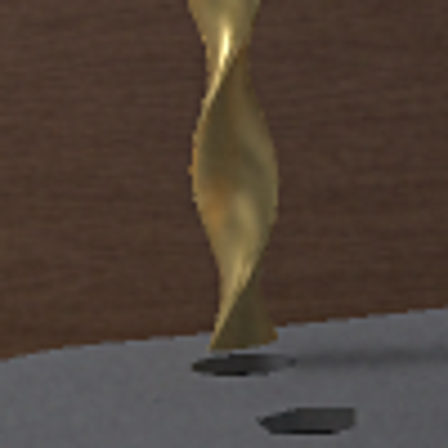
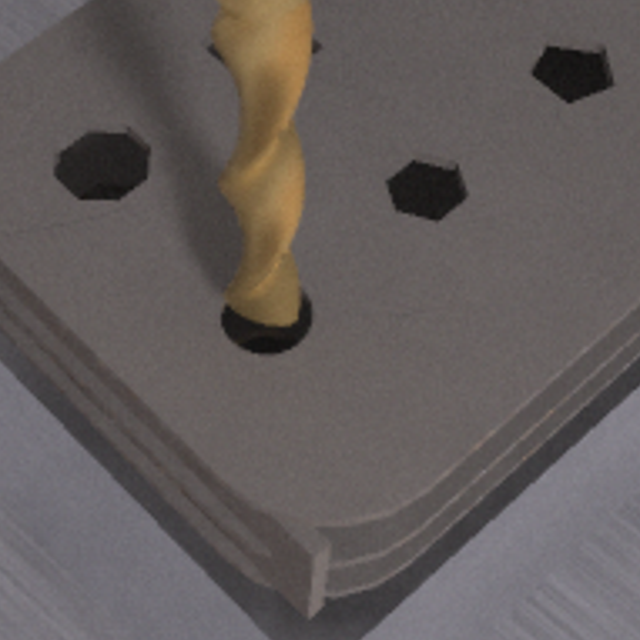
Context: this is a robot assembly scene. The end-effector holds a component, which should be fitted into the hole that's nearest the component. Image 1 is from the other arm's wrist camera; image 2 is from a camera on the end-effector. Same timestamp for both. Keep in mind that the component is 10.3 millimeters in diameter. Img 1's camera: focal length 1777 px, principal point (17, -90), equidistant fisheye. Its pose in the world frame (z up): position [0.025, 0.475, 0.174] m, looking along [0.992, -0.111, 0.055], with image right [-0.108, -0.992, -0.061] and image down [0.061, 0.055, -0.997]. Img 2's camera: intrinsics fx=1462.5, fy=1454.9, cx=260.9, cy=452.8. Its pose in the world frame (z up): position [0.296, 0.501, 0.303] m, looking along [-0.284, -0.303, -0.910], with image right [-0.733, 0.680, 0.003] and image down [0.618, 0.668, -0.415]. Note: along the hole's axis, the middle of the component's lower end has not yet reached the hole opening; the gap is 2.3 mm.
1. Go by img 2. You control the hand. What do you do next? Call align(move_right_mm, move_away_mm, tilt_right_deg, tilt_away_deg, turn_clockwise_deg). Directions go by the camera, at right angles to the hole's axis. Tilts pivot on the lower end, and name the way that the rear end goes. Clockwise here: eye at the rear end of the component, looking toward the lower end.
align(0.7, 0.3, 0, 0, 0)
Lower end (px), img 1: (244, 344)
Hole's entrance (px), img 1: (244, 364)
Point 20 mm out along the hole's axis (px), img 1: (235, 198)
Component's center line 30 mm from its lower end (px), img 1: (230, 93)
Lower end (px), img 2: (261, 307)
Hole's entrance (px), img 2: (266, 314)
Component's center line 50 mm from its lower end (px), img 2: (261, 65)
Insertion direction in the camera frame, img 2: [0.00, 0.42, 0.91]
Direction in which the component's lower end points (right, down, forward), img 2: [0.00, 0.41, 0.91]
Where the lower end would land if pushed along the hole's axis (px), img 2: (261, 315)
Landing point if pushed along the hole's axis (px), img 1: (244, 362)
